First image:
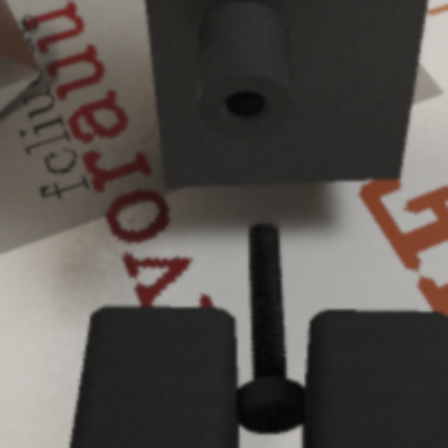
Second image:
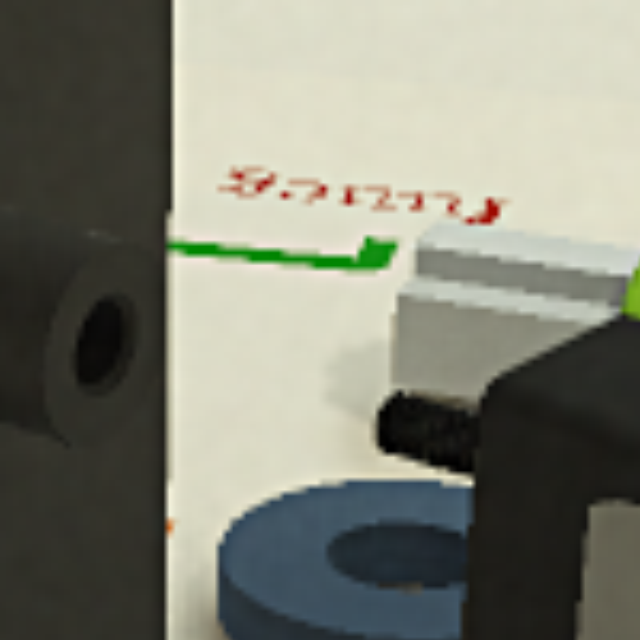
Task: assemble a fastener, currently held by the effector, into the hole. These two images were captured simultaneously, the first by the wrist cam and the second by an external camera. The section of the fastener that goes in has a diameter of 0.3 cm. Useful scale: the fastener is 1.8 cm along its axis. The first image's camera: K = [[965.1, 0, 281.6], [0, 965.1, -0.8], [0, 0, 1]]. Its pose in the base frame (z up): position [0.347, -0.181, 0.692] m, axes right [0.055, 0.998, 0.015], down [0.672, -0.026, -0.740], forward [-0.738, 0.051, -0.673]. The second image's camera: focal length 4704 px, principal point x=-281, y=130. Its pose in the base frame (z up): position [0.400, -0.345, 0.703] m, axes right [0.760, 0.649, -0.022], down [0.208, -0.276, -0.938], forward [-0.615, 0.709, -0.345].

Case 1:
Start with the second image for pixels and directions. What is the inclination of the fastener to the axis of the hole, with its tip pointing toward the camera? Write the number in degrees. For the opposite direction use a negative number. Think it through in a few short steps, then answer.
If it were straight, the fastener would be seen about 61° from end-on
It's seen about 61° from end-on
Its back end leans 61 - 61 = 0°
So: 0
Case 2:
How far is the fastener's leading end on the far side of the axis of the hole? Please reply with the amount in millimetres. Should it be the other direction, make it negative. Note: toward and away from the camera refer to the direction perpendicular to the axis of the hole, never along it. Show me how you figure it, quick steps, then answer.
The second image: tip at x=390, y=421, hole at x=106, y=344
The first image: tip at x=263, y=231, hole at x=245, y=107
Let g be the gap along the axis, d the offset away from the second image's camera, and s the offset downward in the second image
s ≈ -0.3 mm
In the second image it looks 13.2 mm out along the axis: 0.84 g + 0.54 d = 13.2
In the first image it looks 1.3 mm across the axis (right is positive): 0.88 d - 0.47 s = 1.3
Solving: g = 14.9 mm, d = 1.3 mm
So: 1.3
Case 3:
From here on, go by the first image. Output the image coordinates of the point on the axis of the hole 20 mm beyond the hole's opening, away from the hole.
x=251, y=278
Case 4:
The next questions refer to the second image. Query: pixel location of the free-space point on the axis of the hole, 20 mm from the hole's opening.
x=473, y=451
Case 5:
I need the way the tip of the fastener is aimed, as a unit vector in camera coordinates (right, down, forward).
[-0.76, -0.21, 0.62]
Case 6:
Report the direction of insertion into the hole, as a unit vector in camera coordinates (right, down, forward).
[-0.76, -0.21, 0.62]
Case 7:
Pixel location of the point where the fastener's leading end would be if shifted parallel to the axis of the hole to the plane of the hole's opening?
x=122, y=343
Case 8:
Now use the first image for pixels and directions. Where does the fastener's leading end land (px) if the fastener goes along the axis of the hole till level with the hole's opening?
x=257, y=109
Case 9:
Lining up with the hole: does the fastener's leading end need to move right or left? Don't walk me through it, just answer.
Left
